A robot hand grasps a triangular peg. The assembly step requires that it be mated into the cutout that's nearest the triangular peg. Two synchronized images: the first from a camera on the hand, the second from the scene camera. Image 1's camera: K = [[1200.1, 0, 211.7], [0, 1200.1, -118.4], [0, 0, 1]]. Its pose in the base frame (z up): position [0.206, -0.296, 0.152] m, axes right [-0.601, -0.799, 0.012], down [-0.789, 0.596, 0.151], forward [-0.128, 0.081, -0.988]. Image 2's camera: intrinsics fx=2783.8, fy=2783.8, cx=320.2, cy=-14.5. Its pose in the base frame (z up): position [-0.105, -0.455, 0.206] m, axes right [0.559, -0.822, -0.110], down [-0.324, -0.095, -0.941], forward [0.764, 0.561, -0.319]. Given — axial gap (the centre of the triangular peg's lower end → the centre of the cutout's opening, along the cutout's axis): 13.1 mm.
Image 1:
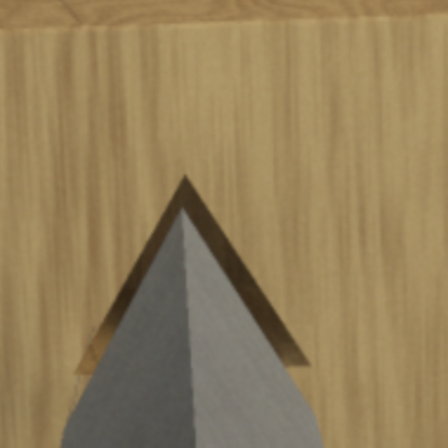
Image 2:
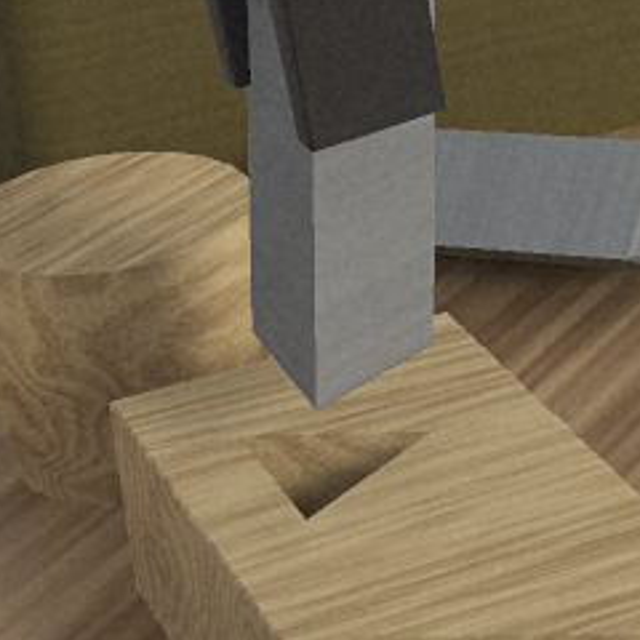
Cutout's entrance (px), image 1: (190, 306)
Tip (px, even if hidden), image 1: (187, 346)
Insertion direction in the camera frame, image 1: [-0.01, -0.15, 0.99]
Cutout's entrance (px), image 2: (325, 461)
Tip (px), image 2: (334, 366)
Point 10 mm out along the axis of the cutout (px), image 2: (317, 393)
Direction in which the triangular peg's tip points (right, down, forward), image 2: [0.01, 0.95, 0.32]
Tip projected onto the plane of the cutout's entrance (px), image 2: (344, 455)
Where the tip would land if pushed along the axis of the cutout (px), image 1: (188, 282)

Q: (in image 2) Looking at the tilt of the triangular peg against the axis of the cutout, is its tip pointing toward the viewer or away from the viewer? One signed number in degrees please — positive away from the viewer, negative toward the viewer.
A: +0.3

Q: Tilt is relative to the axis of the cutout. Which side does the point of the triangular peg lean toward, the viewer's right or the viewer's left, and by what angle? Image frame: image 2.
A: The viewer's left, 5.7°

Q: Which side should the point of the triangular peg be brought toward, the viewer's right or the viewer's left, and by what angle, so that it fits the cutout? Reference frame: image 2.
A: The viewer's right, 5.7°

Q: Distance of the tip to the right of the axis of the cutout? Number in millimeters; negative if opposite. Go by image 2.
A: +2.6

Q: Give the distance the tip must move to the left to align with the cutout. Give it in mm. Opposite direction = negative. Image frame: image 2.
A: +2.6

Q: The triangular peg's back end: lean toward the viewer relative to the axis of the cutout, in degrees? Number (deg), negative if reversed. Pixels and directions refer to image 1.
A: +5.4

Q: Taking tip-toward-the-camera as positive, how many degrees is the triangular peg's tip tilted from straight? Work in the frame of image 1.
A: -5.4 degrees
